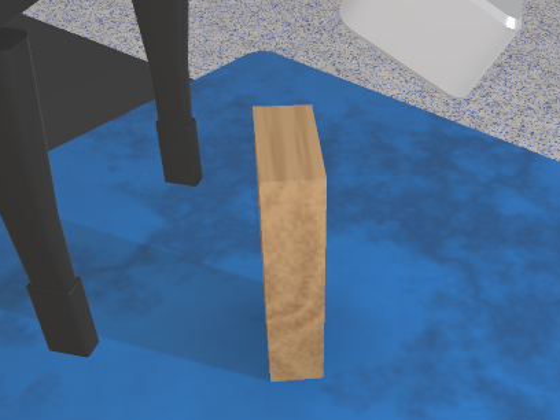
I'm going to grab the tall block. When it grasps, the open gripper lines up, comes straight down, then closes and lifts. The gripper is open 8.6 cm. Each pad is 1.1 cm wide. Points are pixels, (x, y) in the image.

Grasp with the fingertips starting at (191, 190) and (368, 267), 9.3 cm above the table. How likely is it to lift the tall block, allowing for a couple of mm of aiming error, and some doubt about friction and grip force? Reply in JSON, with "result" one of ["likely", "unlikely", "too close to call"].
{"result": "unlikely"}
